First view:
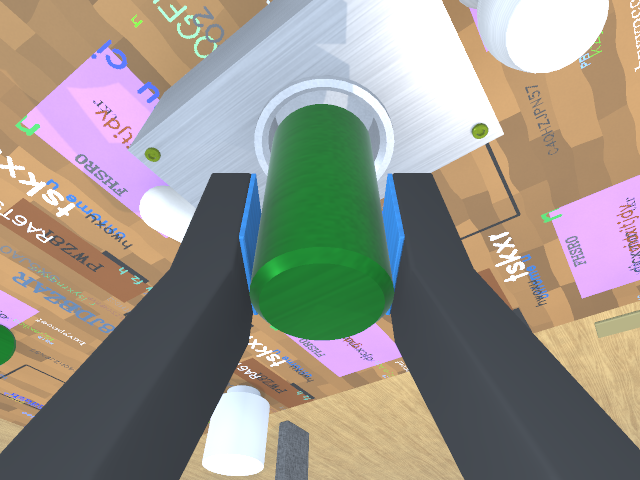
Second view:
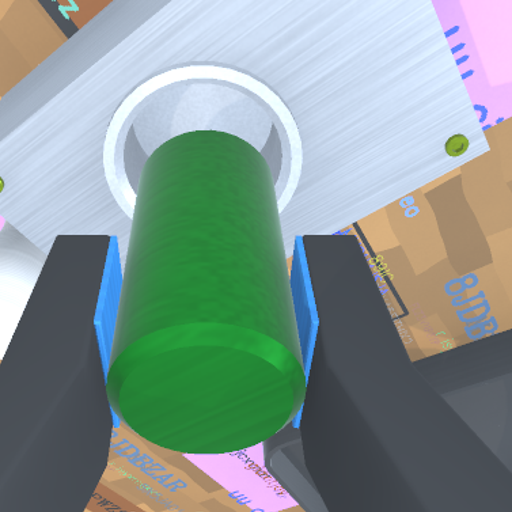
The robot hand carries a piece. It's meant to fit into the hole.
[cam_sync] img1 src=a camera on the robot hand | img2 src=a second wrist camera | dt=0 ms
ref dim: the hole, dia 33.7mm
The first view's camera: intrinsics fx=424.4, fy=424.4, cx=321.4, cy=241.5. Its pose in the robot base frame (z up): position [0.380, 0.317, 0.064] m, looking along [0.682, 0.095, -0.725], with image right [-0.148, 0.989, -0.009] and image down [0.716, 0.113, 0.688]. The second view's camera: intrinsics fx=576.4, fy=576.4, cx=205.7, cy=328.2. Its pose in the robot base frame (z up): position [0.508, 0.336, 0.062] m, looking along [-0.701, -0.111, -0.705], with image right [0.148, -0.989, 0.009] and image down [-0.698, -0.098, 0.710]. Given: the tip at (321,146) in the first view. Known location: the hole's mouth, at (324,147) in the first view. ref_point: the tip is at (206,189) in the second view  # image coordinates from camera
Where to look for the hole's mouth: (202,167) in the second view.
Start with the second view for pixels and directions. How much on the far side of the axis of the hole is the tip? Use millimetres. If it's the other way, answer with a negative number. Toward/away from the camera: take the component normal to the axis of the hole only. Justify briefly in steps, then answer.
The second view: tip at (206,189), hole at (202,167)
The first view: tip at (321,146), hole at (324,147)
Let g be the gap along the axis, d the offset away from the second view's camera, and s the offset to the right in the second view
s ≈ 0.6 mm
In the second view it looks 4.6 mm out along the axis: 0.49 g + 0.87 d = 4.6
In the first view it looks -0.3 mm out along the axis: 0.51 g - 0.86 d + 0.01 s = -0.3
Solving: g = 4.3 mm, d = 2.9 mm
=> +2.9
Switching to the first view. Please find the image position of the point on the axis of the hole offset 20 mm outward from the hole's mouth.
(323,187)
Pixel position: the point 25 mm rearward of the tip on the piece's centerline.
(321,201)
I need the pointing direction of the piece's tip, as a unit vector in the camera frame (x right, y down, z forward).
[0.00, -0.70, 0.72]
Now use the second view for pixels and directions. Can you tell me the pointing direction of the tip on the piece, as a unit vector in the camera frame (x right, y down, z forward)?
[0.00, -0.70, 0.72]
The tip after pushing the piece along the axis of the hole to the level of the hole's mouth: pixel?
(206,179)
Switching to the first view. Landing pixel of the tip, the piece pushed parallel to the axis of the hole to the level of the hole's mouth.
(321,139)
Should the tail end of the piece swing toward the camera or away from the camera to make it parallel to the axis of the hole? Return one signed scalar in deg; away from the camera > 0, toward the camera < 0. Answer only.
-1
